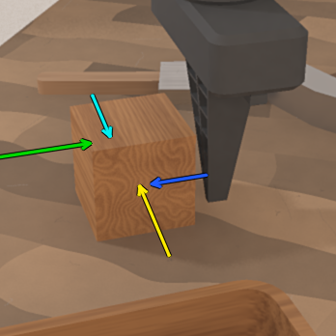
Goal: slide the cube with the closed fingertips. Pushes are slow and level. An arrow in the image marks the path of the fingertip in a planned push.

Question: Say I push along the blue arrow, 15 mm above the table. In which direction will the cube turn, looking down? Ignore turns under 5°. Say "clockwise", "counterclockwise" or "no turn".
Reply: no turn
